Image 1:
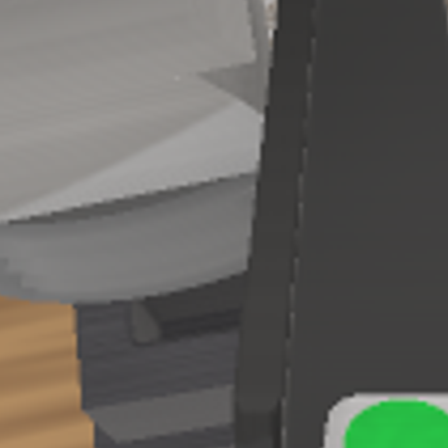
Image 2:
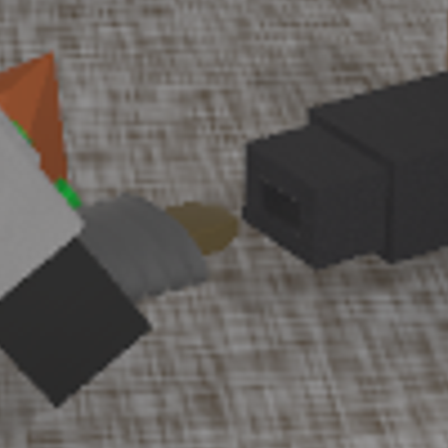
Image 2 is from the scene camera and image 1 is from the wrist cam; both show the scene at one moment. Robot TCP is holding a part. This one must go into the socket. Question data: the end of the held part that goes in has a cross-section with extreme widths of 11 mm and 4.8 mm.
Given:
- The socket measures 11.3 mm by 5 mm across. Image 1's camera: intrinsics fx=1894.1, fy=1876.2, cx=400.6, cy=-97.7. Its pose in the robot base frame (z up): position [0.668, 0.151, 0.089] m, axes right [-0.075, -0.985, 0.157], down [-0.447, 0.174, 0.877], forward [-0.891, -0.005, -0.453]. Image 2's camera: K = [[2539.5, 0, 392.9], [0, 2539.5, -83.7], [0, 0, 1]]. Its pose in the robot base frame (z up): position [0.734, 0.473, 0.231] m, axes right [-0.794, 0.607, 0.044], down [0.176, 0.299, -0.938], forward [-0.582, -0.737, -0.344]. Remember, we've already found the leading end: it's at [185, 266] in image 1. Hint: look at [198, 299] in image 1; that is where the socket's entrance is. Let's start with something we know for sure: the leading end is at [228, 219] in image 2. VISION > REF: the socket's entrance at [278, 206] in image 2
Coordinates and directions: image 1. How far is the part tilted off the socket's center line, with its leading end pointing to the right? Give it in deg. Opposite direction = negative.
-0.7

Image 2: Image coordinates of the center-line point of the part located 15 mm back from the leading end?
[148, 241]

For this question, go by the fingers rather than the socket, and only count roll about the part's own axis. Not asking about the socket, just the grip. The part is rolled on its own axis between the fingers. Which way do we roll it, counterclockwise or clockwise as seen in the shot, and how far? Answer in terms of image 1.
Clockwise, 10.8°

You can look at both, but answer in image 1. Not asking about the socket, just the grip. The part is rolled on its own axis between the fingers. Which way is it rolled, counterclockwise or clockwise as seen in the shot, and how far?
Counterclockwise, 10.8°

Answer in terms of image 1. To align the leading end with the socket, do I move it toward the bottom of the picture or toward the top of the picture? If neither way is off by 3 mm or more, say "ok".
ok

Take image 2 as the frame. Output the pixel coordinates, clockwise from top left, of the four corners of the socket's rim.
[258, 179], [298, 205], [297, 233], [258, 206]

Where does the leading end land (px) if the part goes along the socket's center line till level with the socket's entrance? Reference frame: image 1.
[205, 297]

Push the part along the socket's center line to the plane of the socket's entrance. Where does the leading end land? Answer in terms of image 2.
[276, 205]

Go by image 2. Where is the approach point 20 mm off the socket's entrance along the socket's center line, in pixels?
[174, 237]

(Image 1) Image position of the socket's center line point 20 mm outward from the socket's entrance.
[151, 229]

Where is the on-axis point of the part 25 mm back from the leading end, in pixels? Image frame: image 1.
[122, 165]
